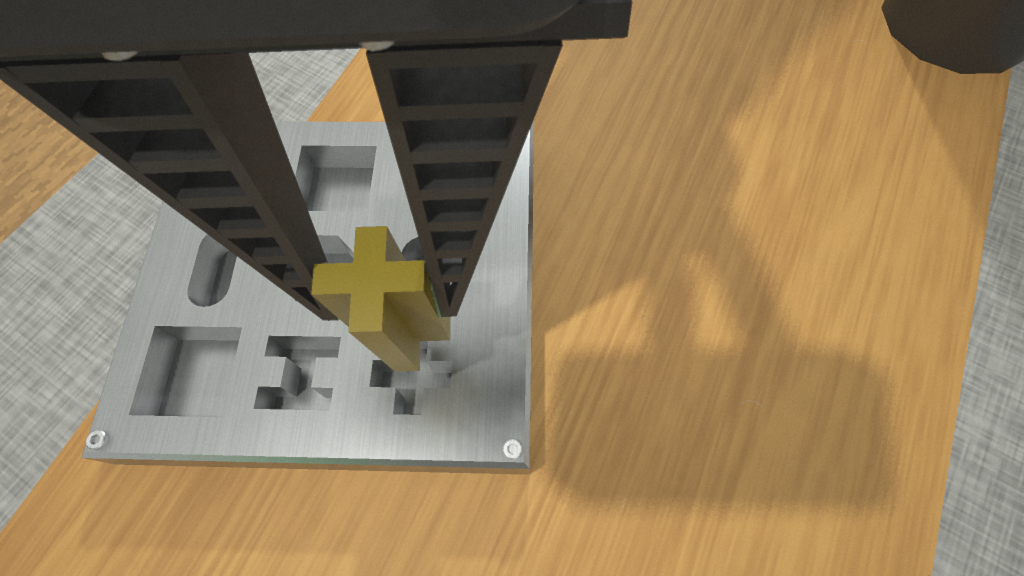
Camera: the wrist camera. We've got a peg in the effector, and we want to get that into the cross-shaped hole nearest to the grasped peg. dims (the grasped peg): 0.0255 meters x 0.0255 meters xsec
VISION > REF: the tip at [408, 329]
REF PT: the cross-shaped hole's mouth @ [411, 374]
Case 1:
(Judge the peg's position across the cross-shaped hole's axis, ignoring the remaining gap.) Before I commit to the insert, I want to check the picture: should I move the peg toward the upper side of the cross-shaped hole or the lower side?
Move it toward the lower side in the picture.
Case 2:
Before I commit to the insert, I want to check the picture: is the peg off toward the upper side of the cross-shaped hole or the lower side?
It's off toward the upper side in the picture.
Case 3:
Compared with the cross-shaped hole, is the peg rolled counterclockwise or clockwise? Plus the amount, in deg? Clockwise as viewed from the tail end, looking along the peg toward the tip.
3° counterclockwise
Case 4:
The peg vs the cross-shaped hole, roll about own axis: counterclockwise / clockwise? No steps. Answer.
Counterclockwise
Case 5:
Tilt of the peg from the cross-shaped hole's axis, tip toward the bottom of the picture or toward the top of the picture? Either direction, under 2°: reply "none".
Up
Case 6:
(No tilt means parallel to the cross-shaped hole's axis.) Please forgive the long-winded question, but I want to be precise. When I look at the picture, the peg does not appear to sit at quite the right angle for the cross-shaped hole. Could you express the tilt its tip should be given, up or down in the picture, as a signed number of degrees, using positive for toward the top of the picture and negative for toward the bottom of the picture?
-5°
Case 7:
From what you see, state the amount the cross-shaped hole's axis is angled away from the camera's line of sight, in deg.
19
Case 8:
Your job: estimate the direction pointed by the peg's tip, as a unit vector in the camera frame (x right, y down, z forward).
[0.03, 0.32, 0.95]
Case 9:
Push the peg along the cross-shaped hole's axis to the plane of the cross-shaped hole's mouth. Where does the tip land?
[422, 354]
